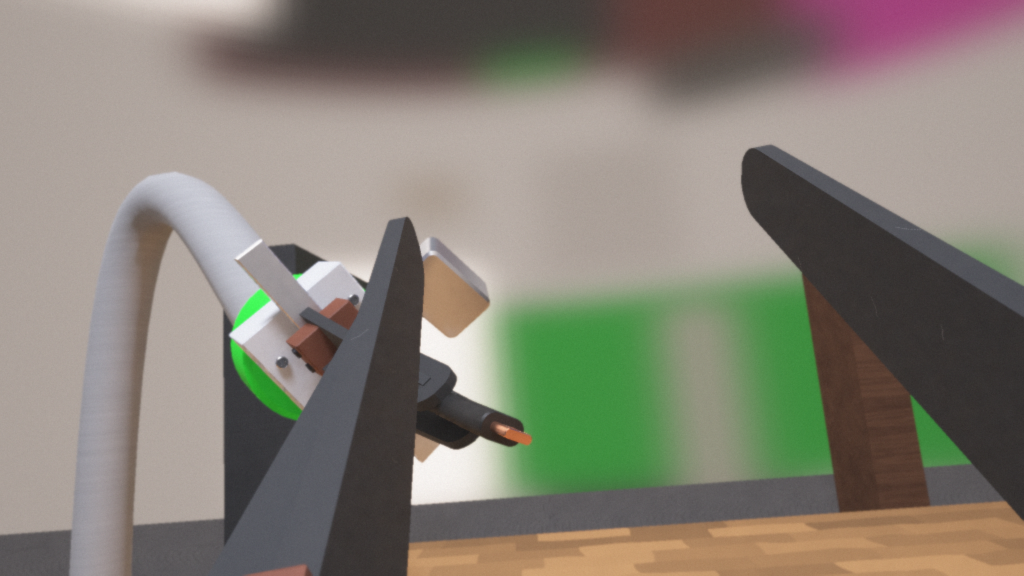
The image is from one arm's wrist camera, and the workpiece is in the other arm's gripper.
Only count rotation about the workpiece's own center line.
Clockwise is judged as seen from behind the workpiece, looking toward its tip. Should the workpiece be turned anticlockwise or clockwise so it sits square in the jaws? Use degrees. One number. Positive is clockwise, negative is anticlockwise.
-26

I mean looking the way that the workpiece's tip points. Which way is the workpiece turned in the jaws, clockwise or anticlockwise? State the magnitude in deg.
clockwise, 26 deg
